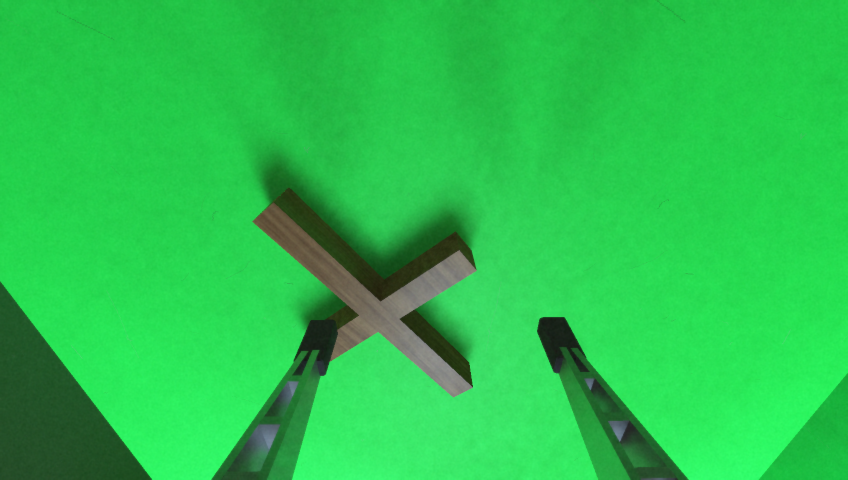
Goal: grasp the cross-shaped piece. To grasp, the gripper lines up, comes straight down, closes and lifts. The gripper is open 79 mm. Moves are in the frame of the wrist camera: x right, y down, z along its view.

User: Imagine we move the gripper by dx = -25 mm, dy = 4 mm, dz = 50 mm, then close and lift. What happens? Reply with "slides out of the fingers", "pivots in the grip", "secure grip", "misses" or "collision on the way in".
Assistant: secure grip

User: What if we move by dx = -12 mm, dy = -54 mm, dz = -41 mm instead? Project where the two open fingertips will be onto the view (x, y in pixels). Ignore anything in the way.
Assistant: [255, 167] and [544, 163]

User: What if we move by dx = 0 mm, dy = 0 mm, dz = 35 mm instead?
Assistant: [355, 309] and [514, 307]

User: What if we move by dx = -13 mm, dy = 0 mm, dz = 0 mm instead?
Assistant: [304, 327] and [504, 324]

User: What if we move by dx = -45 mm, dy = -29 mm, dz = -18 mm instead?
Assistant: [192, 255] and [423, 252]

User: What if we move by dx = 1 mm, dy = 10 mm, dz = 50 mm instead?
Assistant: [362, 321] and [509, 319]

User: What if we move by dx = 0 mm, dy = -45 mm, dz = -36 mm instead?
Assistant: [305, 201] and [579, 198]

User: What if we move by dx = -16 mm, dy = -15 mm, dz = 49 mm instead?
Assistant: [330, 275] and [477, 273]
